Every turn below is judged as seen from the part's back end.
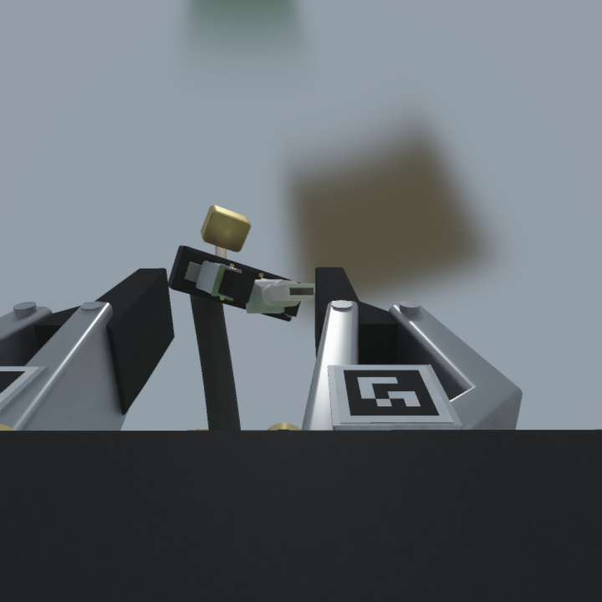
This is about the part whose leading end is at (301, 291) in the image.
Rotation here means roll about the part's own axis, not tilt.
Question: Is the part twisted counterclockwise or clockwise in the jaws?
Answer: Clockwise
